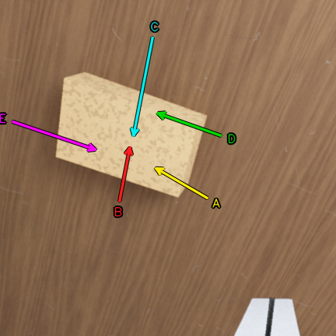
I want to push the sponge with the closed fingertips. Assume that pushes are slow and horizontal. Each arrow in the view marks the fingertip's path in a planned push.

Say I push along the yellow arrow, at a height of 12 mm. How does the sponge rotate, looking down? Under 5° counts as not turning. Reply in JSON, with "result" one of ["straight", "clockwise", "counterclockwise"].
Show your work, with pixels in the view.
The push goes from [207, 198] to [156, 168].
In the view, it goes mostly left.
The center of mass is at [132, 135].
The push's line passes below the center of mass.
Pushing left, below the center of mass, turns it clockwise.
Answer: {"result": "clockwise"}
